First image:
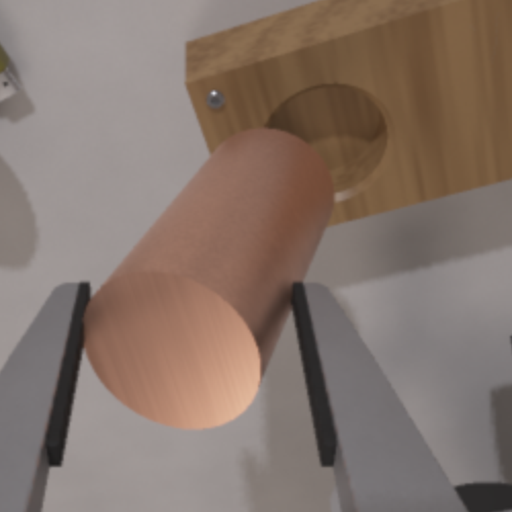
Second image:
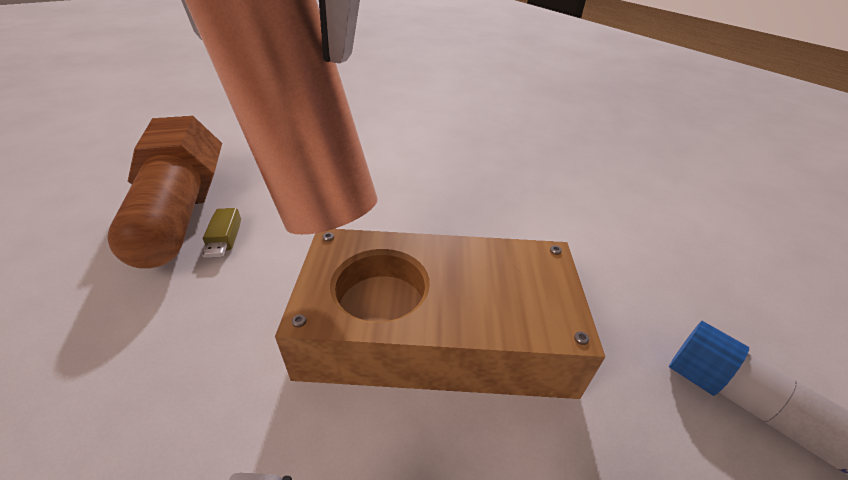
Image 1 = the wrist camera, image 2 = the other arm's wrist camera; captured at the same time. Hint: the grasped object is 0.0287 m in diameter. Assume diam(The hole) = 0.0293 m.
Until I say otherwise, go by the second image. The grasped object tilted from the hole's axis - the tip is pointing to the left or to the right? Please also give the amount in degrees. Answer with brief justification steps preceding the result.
Tip at (331, 211)
50 mm back along its center line: (263, 28)
If it were straight, that would be at (304, 28)
The difference has a component of 47.5 px to the left
At about 4.49 px/mm, that's 47.5 / 4.49 = 10.6 mm
Its tail end leans asin(10.6 / 50) = 12° that way, so its tip points to the right
Answer: Right, 12°
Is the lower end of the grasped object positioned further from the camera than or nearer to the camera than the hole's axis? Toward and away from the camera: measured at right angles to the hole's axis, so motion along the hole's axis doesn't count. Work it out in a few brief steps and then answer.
The second image: tip at (331, 211), hole at (380, 282)
The first image: tip at (267, 192), hole at (326, 146)
Let g be the gap along the axis, d the offset away from the second image's camera, and s the offset to the right in the second image
s ≈ -12.6 mm
In the second image it looks 22.3 mm out along the axis: 0.68 g + 0.73 d + 0.05 s = 22.3
In the first image it looks 5.7 mm out along the axis: 0.51 g - 0.84 d - 0.19 s = 5.7
Solving: g = 23.0 mm, d = 10.0 mm
Answer: Further
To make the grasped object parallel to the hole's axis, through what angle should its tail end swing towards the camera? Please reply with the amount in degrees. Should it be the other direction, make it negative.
16
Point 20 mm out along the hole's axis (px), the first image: (339, 191)
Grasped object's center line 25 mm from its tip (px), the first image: (234, 245)
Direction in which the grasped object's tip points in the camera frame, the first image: [0.33, -0.47, 0.82]
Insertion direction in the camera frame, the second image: [-0.03, 0.75, 0.66]
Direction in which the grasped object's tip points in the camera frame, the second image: [0.23, 0.86, 0.45]
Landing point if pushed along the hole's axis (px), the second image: (339, 265)
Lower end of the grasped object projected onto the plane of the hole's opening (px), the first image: (260, 139)
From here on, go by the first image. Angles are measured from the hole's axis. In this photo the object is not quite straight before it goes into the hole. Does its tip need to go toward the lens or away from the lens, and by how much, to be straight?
Toward the lens, 12°
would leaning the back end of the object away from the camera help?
yes
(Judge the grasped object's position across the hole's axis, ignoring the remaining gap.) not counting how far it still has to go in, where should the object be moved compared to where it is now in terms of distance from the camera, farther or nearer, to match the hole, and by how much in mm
farther, 5.8 mm
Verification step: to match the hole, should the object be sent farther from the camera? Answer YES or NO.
YES
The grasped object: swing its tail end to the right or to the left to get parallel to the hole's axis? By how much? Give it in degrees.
Right, 16°
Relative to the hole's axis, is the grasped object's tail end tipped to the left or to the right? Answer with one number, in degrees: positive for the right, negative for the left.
-16
